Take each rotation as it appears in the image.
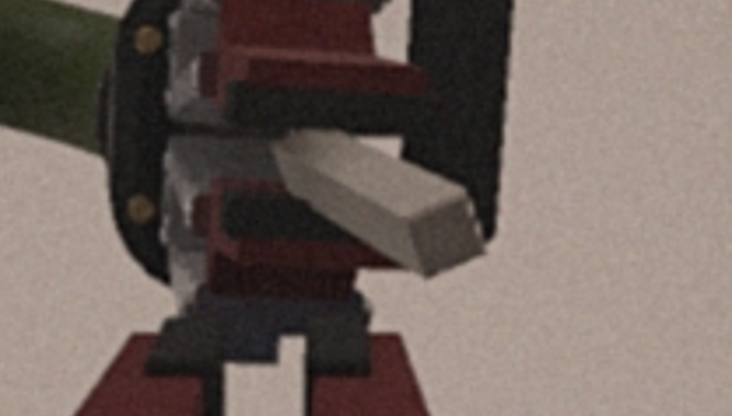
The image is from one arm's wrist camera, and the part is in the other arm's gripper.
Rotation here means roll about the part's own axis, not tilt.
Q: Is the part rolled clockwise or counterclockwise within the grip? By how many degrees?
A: Counterclockwise, 26°
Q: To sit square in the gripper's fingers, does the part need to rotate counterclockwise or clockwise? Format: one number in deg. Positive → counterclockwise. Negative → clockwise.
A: -26
